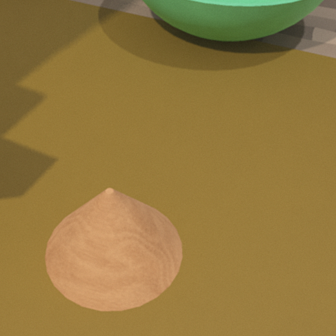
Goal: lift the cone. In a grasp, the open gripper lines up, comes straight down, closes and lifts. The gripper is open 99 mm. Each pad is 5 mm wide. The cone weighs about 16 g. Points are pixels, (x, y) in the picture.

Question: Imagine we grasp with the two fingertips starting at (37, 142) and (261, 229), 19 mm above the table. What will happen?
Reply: The fingers miss it, and close on air.
